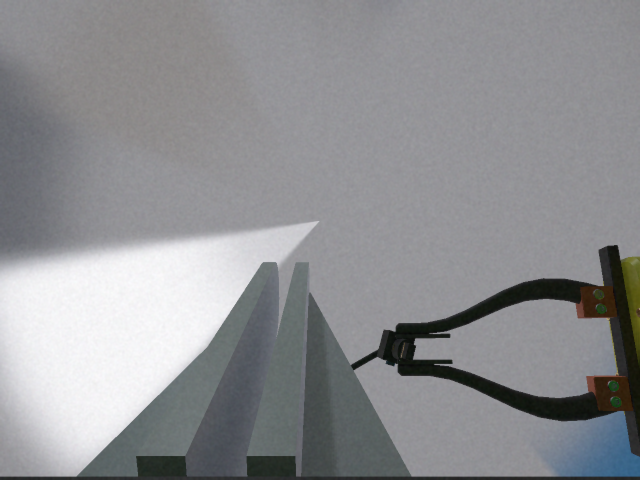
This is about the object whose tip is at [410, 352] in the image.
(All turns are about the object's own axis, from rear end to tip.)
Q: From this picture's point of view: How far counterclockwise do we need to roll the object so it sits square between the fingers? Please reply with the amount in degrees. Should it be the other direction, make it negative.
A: 17
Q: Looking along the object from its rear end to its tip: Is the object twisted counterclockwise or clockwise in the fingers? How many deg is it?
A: 17° counterclockwise
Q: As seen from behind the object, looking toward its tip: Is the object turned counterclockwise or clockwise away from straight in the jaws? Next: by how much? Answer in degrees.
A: 17° counterclockwise
